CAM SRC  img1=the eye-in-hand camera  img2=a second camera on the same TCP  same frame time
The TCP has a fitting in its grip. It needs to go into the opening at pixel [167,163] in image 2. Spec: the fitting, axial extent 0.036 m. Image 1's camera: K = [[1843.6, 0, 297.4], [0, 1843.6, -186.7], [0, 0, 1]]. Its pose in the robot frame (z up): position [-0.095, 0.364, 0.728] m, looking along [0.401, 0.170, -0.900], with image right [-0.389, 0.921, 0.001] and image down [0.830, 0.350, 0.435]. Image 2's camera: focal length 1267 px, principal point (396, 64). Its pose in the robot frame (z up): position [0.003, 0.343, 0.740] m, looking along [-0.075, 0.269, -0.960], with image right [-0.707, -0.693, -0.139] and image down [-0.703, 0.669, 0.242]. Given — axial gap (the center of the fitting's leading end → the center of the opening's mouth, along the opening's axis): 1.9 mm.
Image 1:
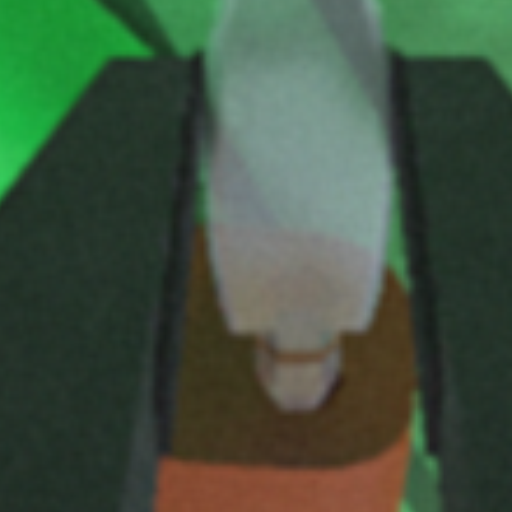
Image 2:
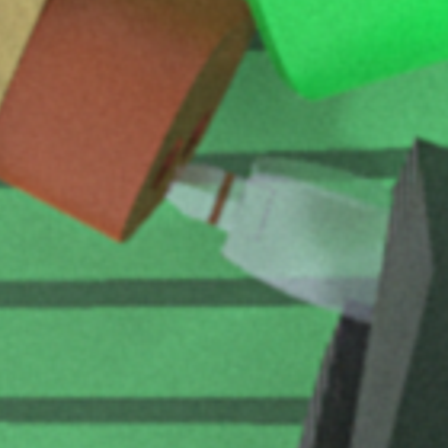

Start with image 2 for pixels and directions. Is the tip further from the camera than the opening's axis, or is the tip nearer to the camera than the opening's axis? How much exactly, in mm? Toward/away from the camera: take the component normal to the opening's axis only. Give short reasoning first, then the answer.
Image 2: tip at (172, 181), opening at (167, 163)
Image 1: tip at (297, 397), opening at (300, 378)
Let g be the gap along the axis, d the offset away from image 2's camera, and s the offset downward in image 2
s ≈ 1.4 mm
In image 2 it looks 1.4 mm out along the axis: 0.99 g + 0.13 d = 1.4
In image 1 it looks -1.4 mm out along the axis: 0.74 g + 0.63 d - 0.23 s = -1.4
Solving: g = 1.9 mm, d = -4.0 mm
So: Nearer, 4.0 mm

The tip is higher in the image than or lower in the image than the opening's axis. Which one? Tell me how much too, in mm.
Lower, 1.4 mm

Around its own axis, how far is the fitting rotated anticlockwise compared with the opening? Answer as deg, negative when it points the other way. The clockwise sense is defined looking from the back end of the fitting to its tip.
2

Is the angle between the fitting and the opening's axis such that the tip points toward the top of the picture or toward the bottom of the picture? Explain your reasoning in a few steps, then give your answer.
Tip at (172, 181)
20 mm back along its center line: (349, 244)
If it were straight, that would be at (339, 270)
The difference has a component of 27.7 px toward the top of the picture
At about 9.51 px/mm, that's 27.7 / 9.51 = 2.9 mm
Its back end leans asin(2.9 / 20) = 8° that way, so its tip points toward the bottom of the picture
So: Down

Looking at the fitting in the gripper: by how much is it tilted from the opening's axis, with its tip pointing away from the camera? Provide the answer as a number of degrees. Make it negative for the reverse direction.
-6

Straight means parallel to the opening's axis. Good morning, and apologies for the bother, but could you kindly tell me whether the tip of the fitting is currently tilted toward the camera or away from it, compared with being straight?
Toward
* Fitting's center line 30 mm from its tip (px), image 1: (297, 44)
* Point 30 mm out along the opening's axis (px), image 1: (337, 66)
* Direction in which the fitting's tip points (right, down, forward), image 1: [0.00, 0.96, 0.30]
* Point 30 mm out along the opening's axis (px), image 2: (411, 293)
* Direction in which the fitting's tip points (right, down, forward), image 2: [-0.93, -0.35, -0.11]
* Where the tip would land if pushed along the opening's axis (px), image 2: (156, 173)
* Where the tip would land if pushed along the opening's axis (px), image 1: (295, 415)

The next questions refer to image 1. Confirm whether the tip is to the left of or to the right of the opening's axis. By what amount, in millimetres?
0.0 mm
